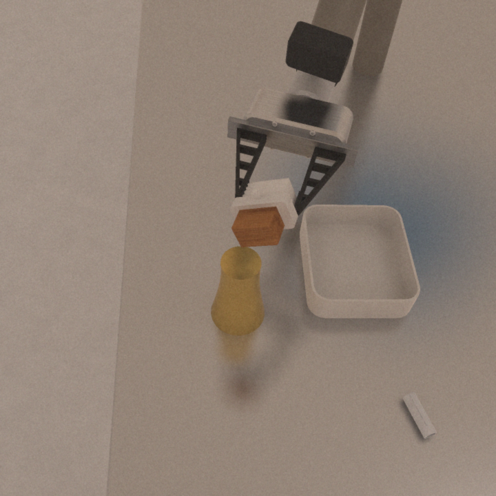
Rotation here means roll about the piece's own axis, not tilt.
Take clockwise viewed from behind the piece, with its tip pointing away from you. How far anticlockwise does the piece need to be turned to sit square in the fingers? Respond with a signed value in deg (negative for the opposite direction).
26
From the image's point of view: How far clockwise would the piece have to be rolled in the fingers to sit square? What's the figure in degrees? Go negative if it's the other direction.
26
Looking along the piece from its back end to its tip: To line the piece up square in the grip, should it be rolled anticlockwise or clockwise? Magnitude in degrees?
Anticlockwise, 26°
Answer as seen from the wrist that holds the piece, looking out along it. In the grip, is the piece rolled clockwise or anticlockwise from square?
Clockwise
